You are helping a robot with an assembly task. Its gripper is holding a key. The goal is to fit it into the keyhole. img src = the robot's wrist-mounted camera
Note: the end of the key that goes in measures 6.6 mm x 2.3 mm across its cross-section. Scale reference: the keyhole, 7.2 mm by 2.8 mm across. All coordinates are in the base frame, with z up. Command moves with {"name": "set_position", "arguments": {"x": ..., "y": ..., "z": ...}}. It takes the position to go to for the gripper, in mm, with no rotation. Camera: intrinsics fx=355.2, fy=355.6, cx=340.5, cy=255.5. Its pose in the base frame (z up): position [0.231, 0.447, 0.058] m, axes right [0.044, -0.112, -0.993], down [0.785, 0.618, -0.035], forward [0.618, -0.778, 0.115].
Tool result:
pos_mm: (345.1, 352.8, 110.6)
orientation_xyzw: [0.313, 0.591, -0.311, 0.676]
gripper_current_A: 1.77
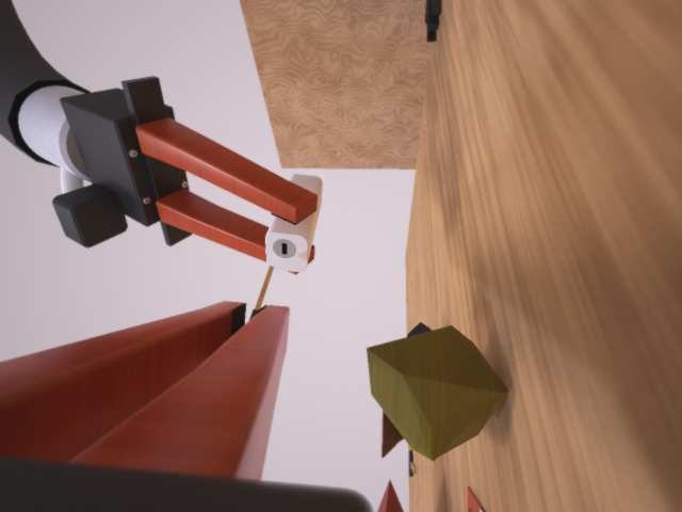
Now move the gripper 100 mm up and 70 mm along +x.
{"name": "set_position", "arguments": {"x": 415.1, "y": 352.8, "z": 210.6}}
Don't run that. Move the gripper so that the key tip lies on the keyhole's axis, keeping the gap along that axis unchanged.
{"name": "set_position", "arguments": {"x": 342.8, "y": 352.6, "z": 106.2}}
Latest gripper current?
1.77 A
